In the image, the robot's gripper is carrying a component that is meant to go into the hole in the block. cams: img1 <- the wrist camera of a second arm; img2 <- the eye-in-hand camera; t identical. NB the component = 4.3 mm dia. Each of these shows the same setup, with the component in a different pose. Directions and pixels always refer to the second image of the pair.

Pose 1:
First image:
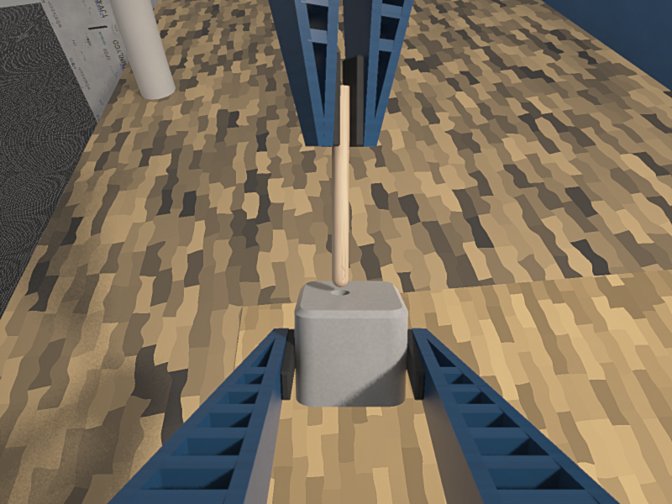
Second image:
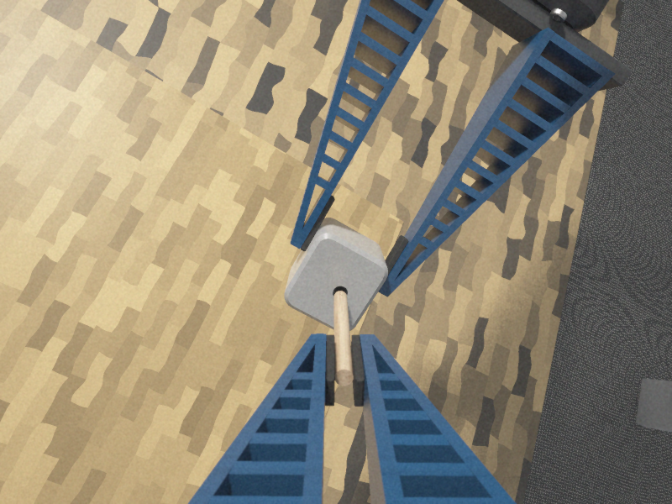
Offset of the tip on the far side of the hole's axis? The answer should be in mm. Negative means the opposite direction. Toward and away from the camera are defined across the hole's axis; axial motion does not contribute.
0.0
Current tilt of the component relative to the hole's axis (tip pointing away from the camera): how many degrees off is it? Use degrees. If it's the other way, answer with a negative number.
0.0
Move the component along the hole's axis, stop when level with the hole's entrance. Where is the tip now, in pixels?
[340, 293]

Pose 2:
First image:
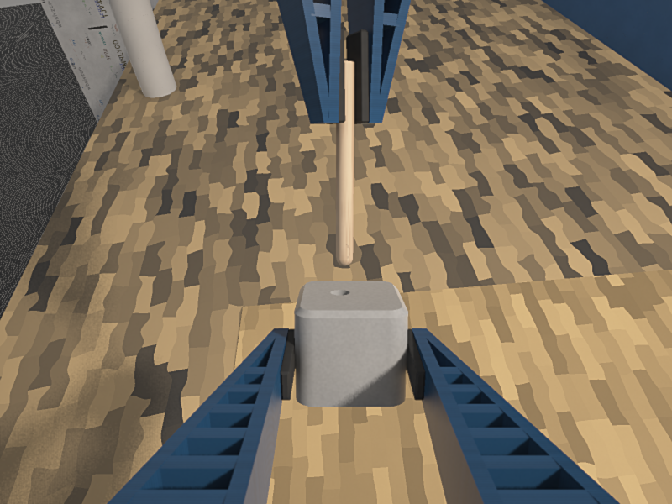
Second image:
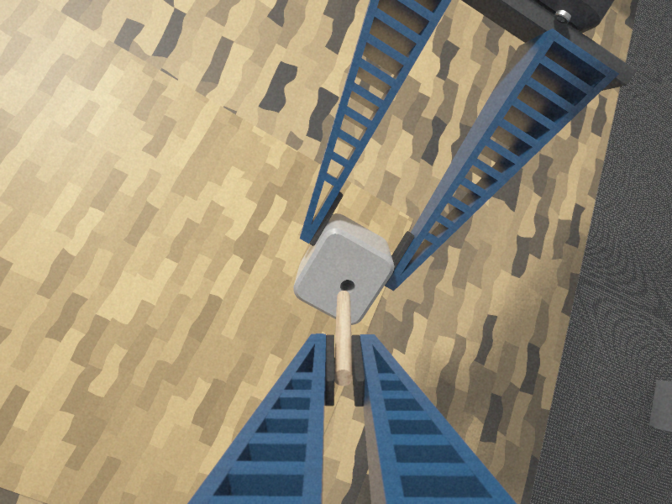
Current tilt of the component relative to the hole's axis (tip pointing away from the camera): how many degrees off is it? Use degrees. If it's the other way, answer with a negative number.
0.0
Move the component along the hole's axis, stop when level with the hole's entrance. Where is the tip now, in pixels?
[343, 286]

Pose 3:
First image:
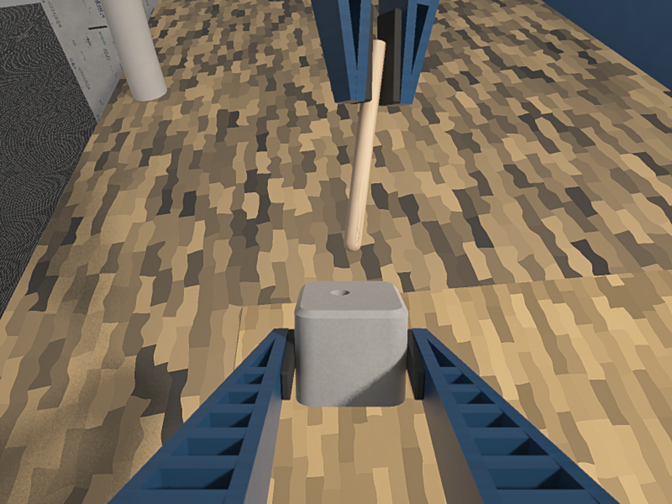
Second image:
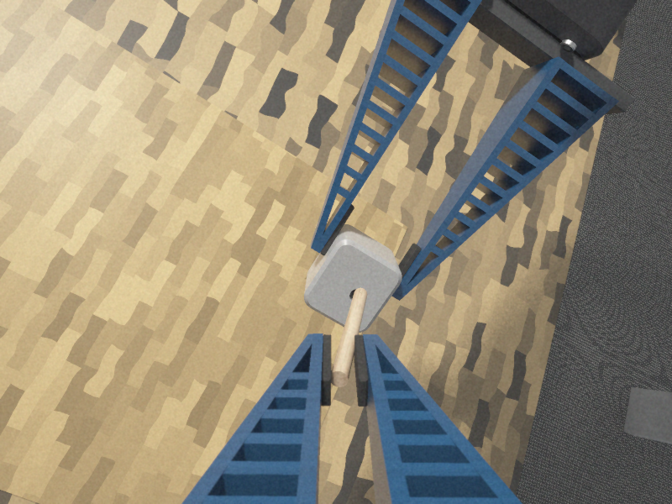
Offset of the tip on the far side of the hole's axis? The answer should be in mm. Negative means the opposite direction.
-6.1
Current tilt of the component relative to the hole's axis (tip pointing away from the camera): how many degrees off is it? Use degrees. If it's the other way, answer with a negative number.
-0.8
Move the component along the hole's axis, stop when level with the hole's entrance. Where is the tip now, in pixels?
[359, 278]

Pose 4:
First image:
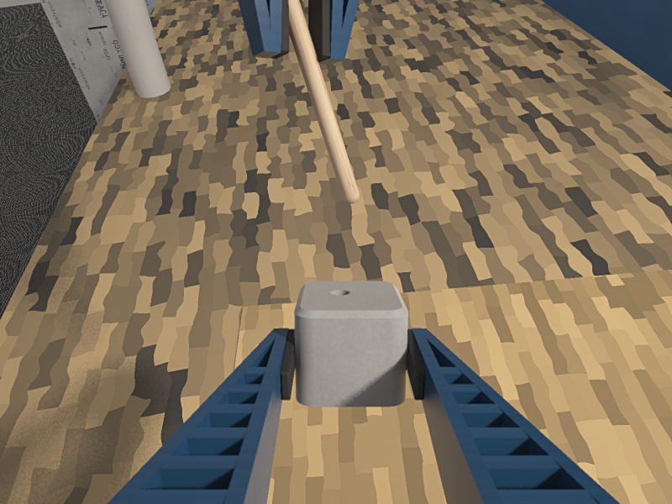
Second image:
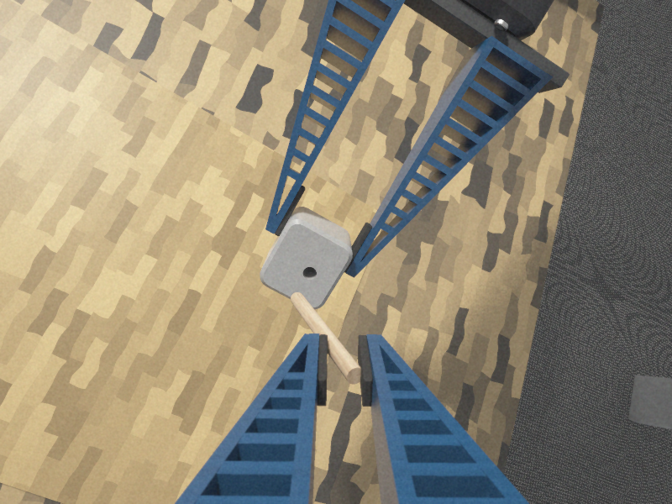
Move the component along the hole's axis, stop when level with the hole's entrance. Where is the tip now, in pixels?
[300, 272]
